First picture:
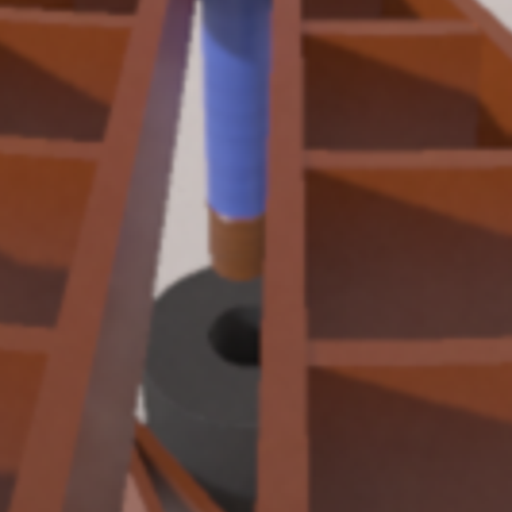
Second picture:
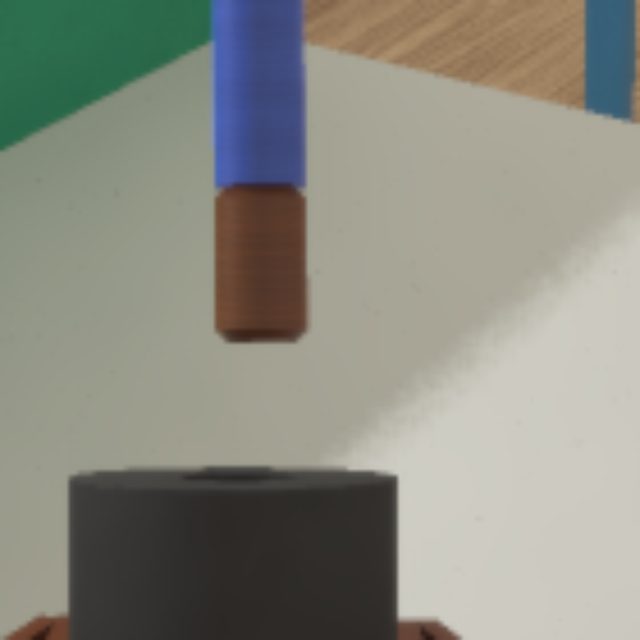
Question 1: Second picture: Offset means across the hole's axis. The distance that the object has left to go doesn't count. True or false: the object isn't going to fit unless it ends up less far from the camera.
True

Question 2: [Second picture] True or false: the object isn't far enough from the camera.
False

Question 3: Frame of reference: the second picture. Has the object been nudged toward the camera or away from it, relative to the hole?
Away from it

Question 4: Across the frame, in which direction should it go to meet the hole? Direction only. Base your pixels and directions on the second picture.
left
